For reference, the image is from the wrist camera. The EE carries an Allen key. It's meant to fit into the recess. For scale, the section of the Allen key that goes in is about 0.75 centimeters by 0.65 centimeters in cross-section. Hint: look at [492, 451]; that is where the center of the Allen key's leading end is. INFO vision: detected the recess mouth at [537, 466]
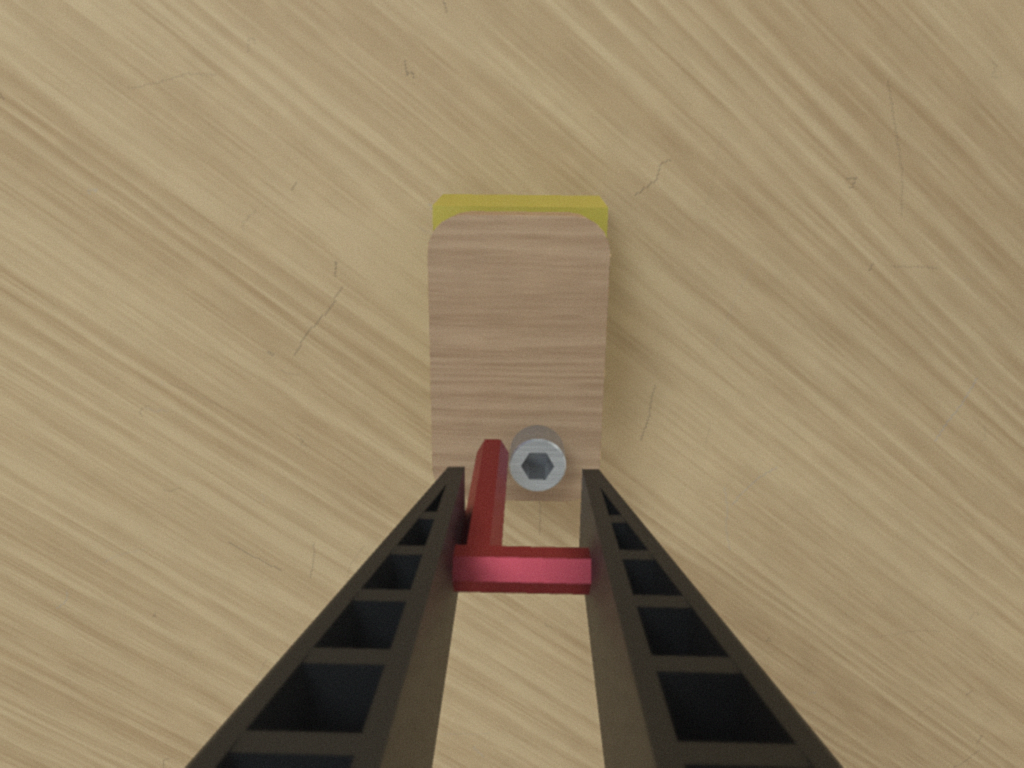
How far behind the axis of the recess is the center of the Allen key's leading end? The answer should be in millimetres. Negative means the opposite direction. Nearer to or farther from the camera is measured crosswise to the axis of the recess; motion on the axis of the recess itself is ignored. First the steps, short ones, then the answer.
Tip at [492, 451], recess at [537, 466]
Gap along the axis ≈ 0.2 mm
Pushed straight in, it lands at [492, 451]
Its miss has a component of 12.9 px toward the viewer
Scale that way ≈ 3.94 px/mm
Offset = 12.9 / 3.94 = 3.3 mm
=> -3.3
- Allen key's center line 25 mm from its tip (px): [486, 497]
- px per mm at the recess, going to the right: 4.2
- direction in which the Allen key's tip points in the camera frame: [0.02, -0.28, 0.96]
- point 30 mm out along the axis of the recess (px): [539, 526]
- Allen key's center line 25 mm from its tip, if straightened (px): [486, 497]
